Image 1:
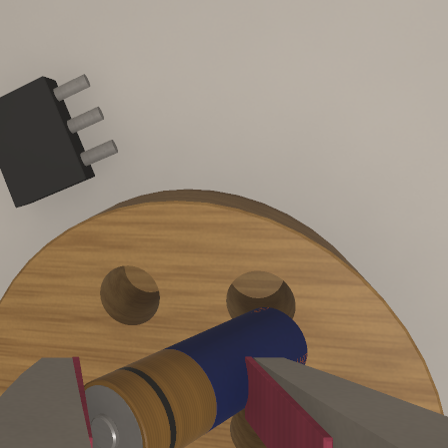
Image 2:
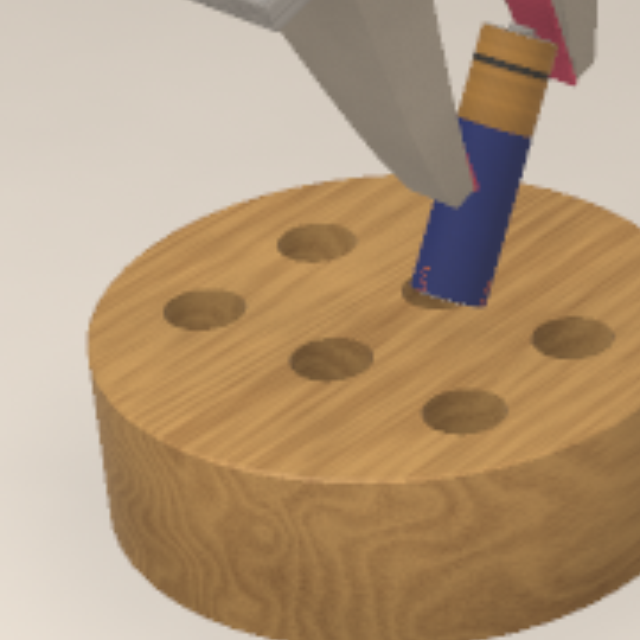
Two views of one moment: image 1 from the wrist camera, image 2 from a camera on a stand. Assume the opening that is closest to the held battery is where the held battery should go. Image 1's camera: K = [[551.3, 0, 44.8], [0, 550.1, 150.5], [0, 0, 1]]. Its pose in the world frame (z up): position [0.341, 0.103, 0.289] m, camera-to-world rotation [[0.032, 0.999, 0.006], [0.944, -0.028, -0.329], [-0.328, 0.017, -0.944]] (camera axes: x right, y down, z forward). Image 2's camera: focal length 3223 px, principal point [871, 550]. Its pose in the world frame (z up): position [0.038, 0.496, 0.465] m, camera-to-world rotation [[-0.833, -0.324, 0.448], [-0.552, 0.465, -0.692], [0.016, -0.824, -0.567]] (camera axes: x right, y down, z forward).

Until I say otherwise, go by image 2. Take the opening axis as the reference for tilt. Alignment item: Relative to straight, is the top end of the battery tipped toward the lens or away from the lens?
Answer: The top end is tipped 23.9° away from the lens.
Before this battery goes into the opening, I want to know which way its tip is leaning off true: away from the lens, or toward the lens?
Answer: Toward the lens
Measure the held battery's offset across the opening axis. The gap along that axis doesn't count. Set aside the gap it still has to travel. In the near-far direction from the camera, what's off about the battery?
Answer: It's too near the camera.
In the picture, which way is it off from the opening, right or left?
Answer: left
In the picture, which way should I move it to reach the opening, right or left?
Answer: right
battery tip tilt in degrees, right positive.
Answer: -19.0
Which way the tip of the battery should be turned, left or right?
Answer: It should be turned to the right.
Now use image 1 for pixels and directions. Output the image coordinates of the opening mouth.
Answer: [260, 303]
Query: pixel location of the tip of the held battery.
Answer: [273, 341]
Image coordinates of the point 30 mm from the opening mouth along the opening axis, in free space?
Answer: [266, 344]
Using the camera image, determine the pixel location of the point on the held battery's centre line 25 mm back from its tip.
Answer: [204, 378]
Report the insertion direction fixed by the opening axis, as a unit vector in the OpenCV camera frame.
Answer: [0.33, -0.02, 0.94]
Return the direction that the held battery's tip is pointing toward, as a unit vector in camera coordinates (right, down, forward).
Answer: [0.76, -0.04, 0.65]
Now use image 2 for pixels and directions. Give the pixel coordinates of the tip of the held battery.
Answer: [447, 297]
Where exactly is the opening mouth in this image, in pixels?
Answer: [464, 411]
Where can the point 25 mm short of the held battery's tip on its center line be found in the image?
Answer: [484, 165]
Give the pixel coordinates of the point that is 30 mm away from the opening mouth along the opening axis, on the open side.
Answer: [455, 272]
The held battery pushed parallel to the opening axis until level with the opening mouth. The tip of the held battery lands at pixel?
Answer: [455, 413]
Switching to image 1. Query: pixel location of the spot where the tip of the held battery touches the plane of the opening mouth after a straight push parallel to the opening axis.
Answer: [267, 307]
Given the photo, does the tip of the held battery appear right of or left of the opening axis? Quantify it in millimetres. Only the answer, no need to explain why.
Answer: 1 mm right
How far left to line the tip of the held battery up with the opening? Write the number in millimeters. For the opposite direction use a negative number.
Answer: 1
